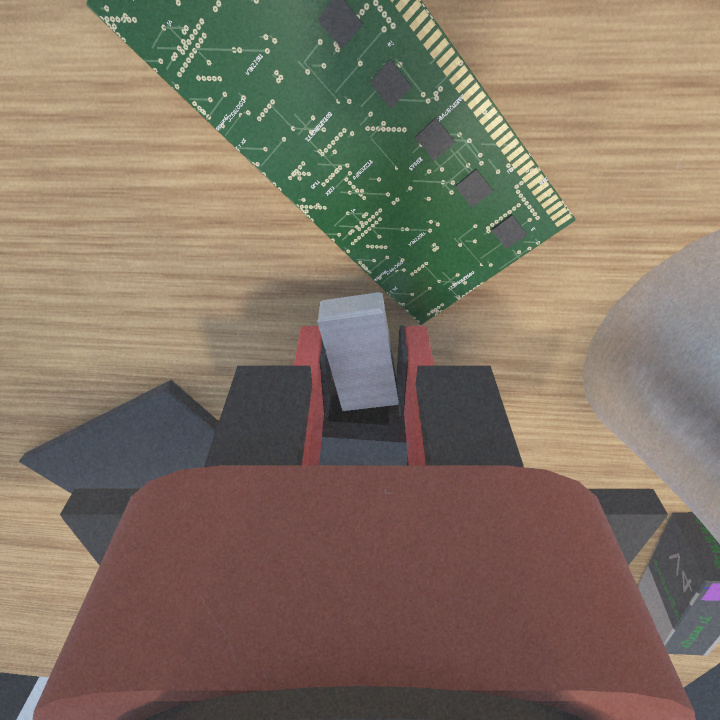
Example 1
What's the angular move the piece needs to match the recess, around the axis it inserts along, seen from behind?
5.1 degrees clockwise

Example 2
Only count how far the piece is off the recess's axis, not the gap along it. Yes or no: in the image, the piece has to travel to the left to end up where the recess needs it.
Yes

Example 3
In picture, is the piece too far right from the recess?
Yes

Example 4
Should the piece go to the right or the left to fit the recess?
It should go to the left.

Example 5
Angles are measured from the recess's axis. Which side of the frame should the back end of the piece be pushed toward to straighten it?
Right

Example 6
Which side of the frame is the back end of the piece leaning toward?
Left

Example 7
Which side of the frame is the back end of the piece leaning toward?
Left
